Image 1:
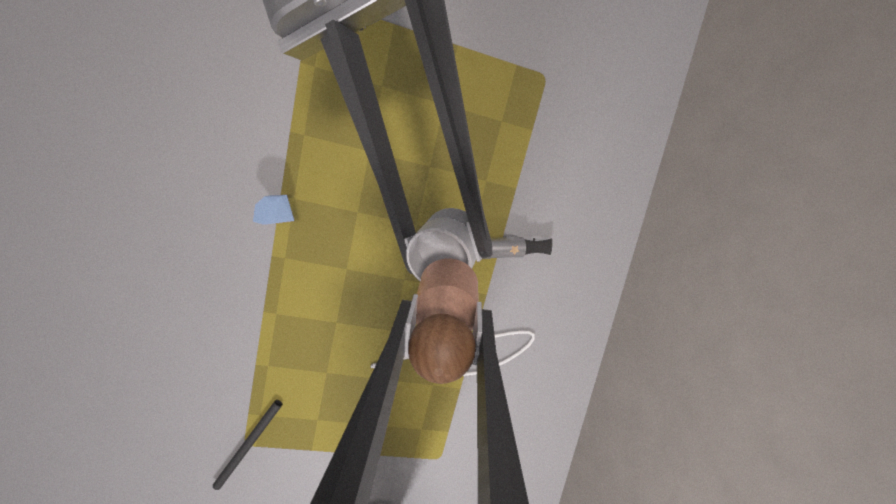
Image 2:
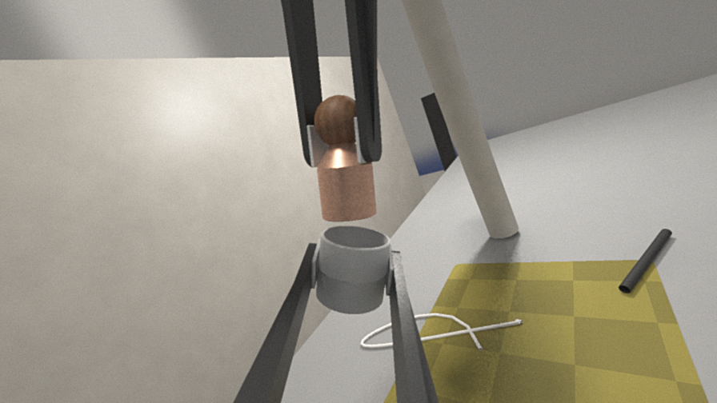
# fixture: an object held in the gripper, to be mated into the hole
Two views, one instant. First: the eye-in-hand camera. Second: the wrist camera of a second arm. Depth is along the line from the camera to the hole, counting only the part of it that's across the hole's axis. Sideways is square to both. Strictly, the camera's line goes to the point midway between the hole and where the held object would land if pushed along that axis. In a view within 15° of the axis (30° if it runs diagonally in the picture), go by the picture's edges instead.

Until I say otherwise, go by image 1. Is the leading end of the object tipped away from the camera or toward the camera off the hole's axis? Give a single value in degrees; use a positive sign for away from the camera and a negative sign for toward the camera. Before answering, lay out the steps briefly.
Leading end at (449, 283)
50 mm back along its center line: (439, 364)
If it were straight, that would be at (407, 362)
The difference has a component of 12.2 px toward the camera
At about 2.29 px/mm, that's 12.2 / 2.29 = 5.3 mm
Its rear end leans asin(5.3 / 50) = 6° that way, so its leading end points away from the camera
=> 6
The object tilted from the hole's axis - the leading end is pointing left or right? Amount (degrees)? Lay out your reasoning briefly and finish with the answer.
Leading end at (449, 283)
50 mm back along its center line: (439, 364)
If it were straight, that would be at (407, 362)
The difference has a component of 28.7 px right
At about 3.2 px/mm, that's 28.7 / 3.2 = 9.0 mm
Its rear end leans asin(9.0 / 50) = 10° that way, so its leading end points left
=> Left, 10°
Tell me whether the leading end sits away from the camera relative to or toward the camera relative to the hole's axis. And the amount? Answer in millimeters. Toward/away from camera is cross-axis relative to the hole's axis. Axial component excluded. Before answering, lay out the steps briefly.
Image 1: leading end at (449, 283), hole at (437, 260)
Image 2: leading end at (349, 215), hole at (356, 236)
Let g be the gap along the axis, d the offset away from image 1's camera, and s the offset to the right in image 1
s ≈ 9.5 mm
In image 1 it looks 5.7 mm out along the axis: 0.53 g + 0.85 d - 0.05 s = 5.7
In image 2 it looks 8.9 mm out along the axis: 0.95 g + 0.22 d + 0.24 s = 8.9
Solving: g = 6.2 mm, d = 3.4 mm
=> Away, 3.4 mm
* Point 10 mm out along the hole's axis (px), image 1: (430, 271)
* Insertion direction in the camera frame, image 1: [0.27, -0.42, 0.87]
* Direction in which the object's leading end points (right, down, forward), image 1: [0.06, -0.43, 0.90]
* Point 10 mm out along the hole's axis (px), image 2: (358, 213)
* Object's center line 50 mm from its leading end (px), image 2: (338, 102)
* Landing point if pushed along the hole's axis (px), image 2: (348, 228)
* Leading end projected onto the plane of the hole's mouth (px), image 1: (452, 276)
